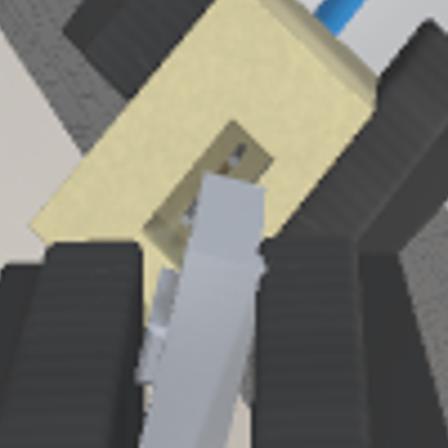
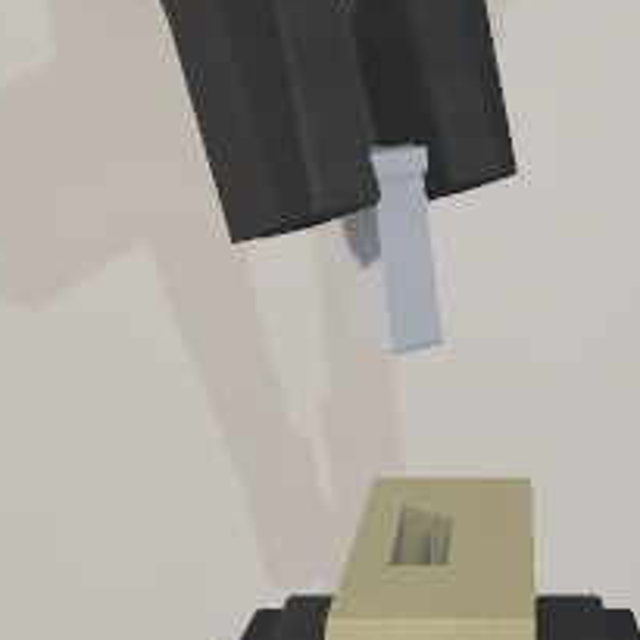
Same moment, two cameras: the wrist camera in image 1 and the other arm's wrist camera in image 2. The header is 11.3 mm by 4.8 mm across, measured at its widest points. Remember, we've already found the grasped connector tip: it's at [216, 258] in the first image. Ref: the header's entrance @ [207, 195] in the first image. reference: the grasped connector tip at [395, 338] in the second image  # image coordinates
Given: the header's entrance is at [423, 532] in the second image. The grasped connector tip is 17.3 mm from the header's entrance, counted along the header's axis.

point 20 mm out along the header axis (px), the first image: [167, 265]
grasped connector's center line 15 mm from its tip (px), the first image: [202, 358]
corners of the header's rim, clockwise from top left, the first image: [231, 117], [275, 160], [182, 274], [139, 230]
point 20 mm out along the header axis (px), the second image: [425, 302]
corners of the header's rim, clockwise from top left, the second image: [403, 504], [455, 504], [446, 565], [388, 565]
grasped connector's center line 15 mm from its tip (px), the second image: [375, 167]
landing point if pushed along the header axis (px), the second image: [394, 542]
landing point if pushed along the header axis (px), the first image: [244, 198]
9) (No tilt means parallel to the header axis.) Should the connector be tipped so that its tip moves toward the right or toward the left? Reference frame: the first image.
Its tip should move toward the right.
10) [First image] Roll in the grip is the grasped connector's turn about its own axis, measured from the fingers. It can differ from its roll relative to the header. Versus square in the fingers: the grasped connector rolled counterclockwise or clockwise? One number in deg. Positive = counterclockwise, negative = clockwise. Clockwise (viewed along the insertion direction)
-14.6
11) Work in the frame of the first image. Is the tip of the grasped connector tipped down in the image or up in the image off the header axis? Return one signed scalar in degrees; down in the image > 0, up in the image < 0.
-6.1
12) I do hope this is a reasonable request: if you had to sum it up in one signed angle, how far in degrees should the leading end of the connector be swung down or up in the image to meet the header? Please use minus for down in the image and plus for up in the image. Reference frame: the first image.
-6.1°
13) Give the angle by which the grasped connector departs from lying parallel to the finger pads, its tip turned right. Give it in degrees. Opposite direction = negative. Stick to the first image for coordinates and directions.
0.0
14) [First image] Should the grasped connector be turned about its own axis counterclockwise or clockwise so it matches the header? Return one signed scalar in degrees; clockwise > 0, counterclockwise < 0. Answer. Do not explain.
+27.2
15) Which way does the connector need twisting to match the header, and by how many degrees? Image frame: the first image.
Clockwise, 27.2°
